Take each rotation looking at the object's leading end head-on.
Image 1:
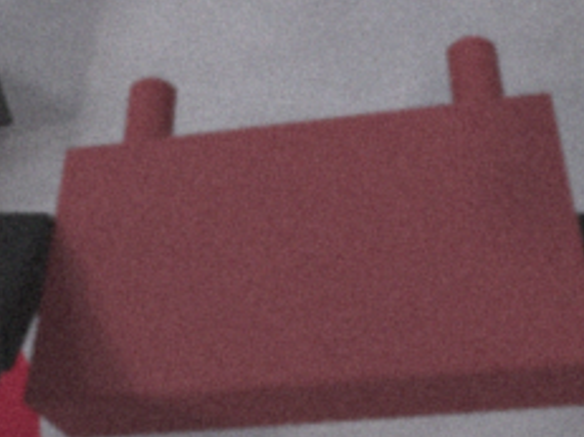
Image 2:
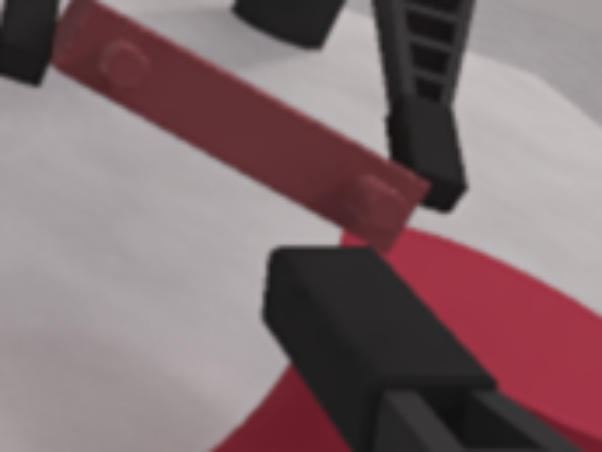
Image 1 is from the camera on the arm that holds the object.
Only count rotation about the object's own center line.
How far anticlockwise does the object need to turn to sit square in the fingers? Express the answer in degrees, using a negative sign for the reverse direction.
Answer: 12
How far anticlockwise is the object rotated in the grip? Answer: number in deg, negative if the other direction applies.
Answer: -12
